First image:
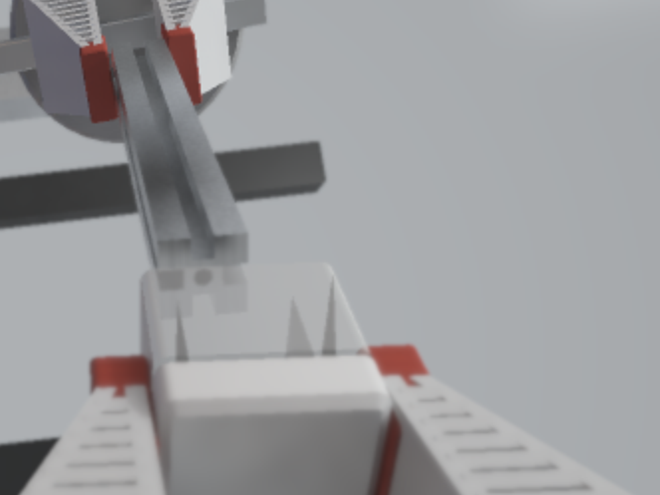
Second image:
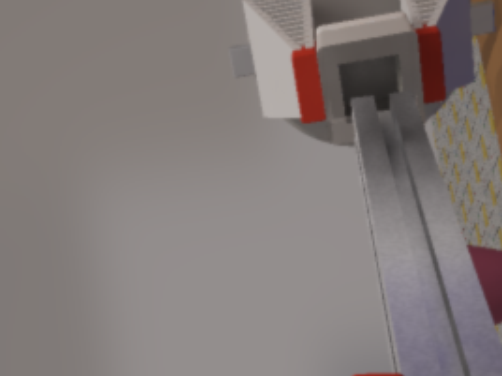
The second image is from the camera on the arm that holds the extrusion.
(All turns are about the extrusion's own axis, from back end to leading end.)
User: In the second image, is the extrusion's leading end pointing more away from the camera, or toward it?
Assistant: Away
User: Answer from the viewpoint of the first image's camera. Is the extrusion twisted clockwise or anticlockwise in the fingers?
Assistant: Clockwise
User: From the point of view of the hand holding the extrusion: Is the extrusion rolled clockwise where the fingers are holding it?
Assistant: No
